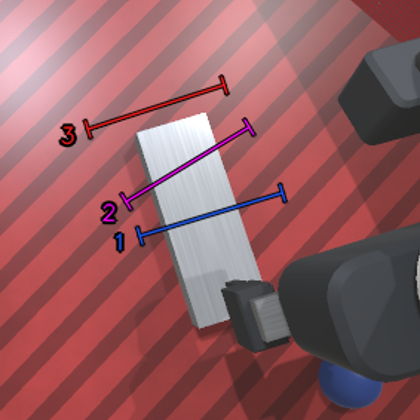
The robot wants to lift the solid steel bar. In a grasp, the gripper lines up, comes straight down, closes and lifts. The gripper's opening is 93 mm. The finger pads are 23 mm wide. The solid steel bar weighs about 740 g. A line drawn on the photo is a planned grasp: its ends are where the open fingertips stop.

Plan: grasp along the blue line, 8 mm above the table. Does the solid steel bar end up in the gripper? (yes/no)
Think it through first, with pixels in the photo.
Open fingertips: [139, 235] and [282, 192]
Way in: clear.
The fingers overlap it by 9 mm from their tips.
Width at the pads: 44 mm
Once gripped, the pads press on it head-on.
Weight: about 740 g
Center of mass: [198, 219], 1 mm horizontally from the middle of where it's gripped
The pads can hold that.
Answer: yes
